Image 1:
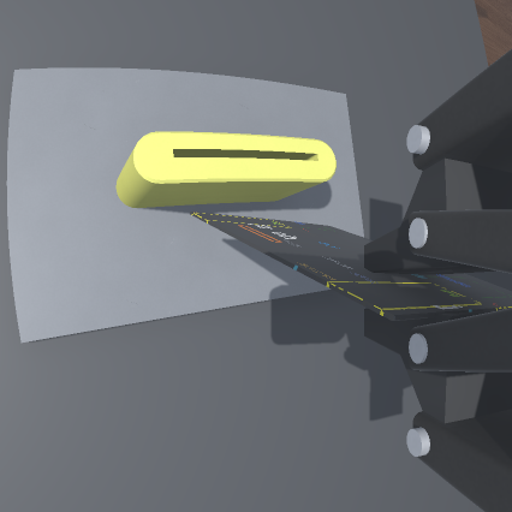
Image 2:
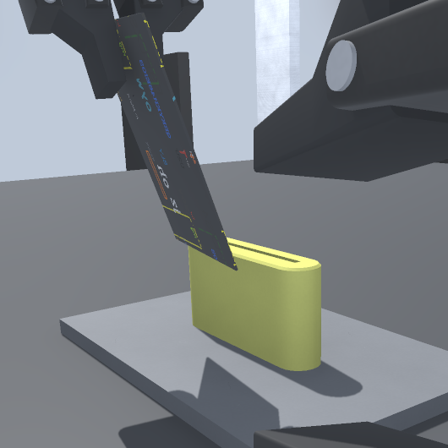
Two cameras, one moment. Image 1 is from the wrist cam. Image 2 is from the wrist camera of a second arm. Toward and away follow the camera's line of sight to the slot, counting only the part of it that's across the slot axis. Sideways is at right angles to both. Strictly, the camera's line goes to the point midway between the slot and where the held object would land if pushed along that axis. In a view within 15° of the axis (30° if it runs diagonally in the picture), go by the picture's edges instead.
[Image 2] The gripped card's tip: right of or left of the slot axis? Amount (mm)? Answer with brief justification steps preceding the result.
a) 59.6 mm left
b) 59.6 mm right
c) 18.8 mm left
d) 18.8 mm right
Tip at (204, 253), slot at (252, 250)
Gap along the axis ≈ 2.6 mm
Pushed straight in, it lands at (204, 260)
Its miss has a component of 48.4 px left
Scale that way ≈ 2.57 px/mm
Offset = 48.4 / 2.57 = 18.8 mm
Answer: c
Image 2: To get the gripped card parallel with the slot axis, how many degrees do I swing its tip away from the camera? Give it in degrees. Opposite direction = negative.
-11
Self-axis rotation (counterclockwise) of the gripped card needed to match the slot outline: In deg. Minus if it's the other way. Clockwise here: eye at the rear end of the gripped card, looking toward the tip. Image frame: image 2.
+8
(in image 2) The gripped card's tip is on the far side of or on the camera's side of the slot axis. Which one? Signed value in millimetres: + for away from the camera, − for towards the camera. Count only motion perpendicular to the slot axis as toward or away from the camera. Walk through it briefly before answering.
Image 2: tip at (204, 253), slot at (252, 250)
Image 1: tip at (266, 219), slot at (251, 154)
Let g be the gap along the axis, d the offset away from image 2's camera, and s the offset to the right in image 2
s ≈ -18.8 mm
In image 2 it looks -0.7 mm out along the axis: 0.98 g + 0.22 d + 0.01 s = -0.7
In image 1 it looks 20.9 mm across the axis (down is positive): -0.91 d - 0.42 s = 20.9
Solving: g = 2.7 mm, d = -14.3 mm
Answer: -14.3
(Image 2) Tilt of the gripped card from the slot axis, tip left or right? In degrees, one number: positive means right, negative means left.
+17
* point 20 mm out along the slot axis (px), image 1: (280, 135)
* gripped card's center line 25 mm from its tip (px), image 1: (307, 236)
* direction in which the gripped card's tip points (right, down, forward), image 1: [-0.63, -0.32, 0.71]
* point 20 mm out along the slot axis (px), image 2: (251, 199)
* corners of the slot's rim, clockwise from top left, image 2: (211, 240), (217, 239), (300, 261), (294, 262)
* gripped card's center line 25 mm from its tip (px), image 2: (181, 193)
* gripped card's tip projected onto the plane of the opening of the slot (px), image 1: (262, 221)
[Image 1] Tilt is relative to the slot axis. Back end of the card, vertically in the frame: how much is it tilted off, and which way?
18°, down
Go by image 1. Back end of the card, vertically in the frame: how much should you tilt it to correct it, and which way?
18°, up
